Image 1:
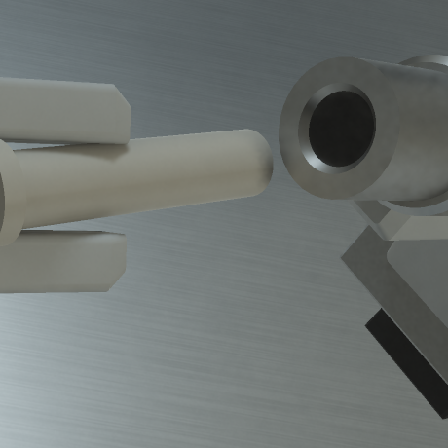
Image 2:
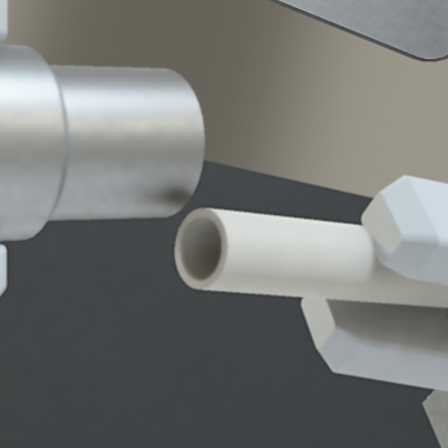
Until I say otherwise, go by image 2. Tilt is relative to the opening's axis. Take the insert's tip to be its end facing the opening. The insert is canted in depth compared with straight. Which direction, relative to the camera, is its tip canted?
Toward the camera

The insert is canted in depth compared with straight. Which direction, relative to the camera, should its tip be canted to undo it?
Away from the camera

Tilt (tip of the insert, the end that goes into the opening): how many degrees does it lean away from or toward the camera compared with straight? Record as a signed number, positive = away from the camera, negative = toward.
-3.0°

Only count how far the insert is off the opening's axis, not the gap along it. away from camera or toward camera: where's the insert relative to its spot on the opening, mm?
toward camera, 4.7 mm

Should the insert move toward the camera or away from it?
away

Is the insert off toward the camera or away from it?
toward

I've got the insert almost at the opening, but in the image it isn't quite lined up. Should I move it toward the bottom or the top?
top

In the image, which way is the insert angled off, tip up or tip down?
Tip up

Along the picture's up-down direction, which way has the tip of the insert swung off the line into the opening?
Upward
